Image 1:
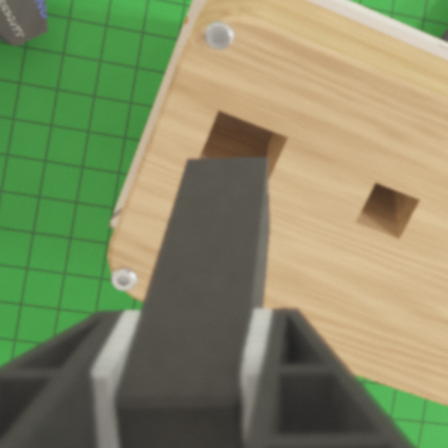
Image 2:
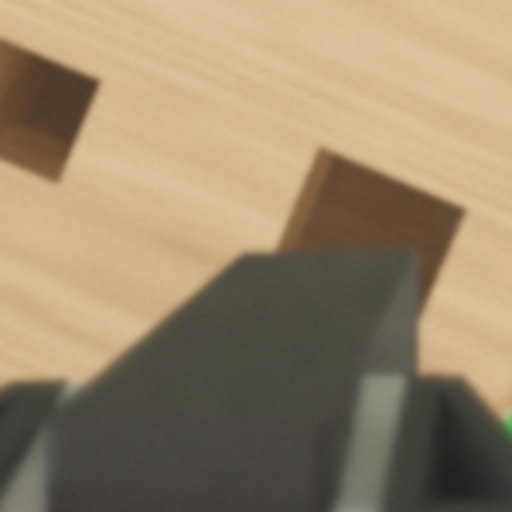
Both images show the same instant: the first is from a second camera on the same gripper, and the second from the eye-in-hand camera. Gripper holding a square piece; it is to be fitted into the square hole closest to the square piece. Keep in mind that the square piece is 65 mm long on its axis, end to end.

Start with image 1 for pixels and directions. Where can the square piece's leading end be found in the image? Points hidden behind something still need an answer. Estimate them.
[230, 191]

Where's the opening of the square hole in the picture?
[240, 155]

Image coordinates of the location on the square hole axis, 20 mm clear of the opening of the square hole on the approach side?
[231, 200]

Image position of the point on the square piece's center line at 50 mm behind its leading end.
[197, 367]

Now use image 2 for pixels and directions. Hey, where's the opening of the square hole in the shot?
[362, 251]

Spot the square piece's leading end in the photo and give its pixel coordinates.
[333, 335]

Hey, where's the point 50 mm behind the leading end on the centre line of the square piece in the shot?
[235, 487]

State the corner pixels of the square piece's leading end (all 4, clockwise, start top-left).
[255, 260], [408, 258], [410, 409], [257, 411]

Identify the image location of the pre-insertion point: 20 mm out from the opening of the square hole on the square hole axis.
[342, 281]

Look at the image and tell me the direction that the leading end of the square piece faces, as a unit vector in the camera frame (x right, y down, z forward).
[-0.02, -0.05, 1.00]

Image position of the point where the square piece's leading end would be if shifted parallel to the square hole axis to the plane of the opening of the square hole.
[358, 292]

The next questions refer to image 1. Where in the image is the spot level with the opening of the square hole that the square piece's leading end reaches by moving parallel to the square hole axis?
[241, 137]

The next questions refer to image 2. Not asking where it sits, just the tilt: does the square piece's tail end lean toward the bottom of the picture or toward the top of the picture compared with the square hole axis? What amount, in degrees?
down, 0.4°

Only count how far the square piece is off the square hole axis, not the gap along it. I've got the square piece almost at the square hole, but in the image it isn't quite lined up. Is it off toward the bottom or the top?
bottom

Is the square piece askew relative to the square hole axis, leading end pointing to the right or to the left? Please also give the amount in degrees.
right, 0.6°

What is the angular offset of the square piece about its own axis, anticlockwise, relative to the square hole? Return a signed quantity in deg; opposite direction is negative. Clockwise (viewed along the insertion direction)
23.7

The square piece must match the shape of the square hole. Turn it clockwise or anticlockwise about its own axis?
clockwise
